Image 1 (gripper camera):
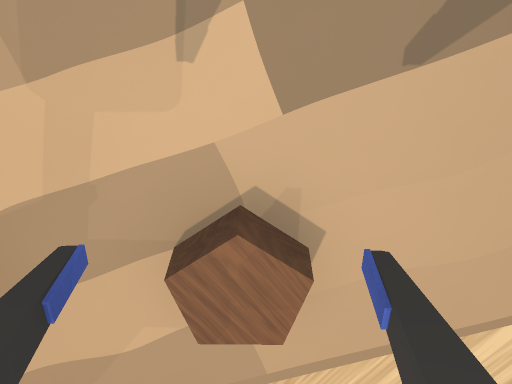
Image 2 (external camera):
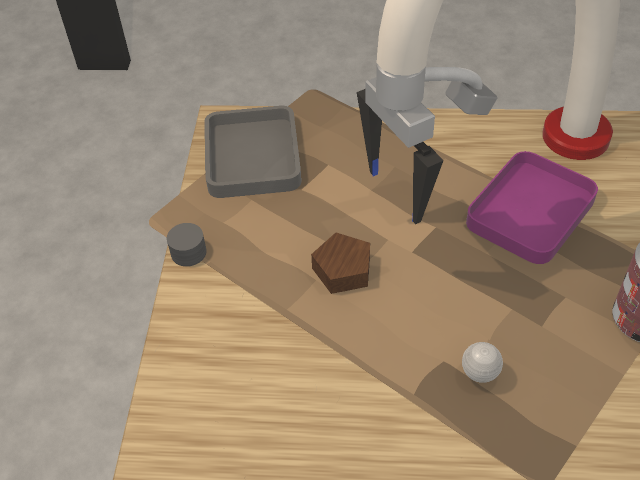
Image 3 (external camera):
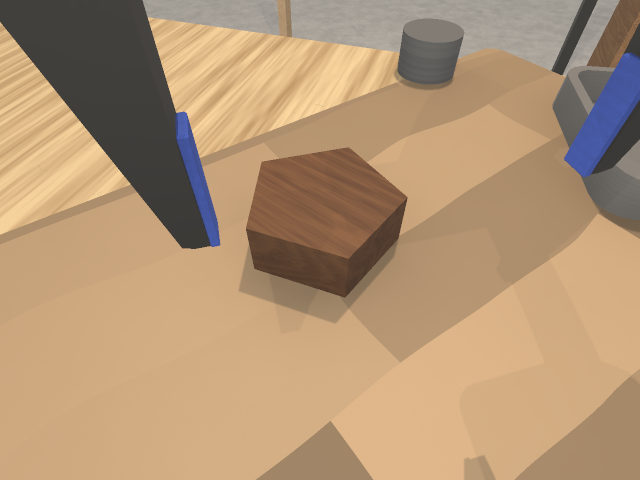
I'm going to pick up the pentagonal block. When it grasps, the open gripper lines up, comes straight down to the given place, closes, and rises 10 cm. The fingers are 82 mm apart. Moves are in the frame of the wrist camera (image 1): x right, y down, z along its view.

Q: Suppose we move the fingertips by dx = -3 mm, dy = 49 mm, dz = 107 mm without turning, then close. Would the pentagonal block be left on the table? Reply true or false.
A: false

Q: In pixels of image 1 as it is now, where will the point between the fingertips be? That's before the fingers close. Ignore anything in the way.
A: (232, 317)

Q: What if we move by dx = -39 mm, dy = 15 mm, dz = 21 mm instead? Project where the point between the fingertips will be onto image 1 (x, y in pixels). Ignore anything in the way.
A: (116, 289)
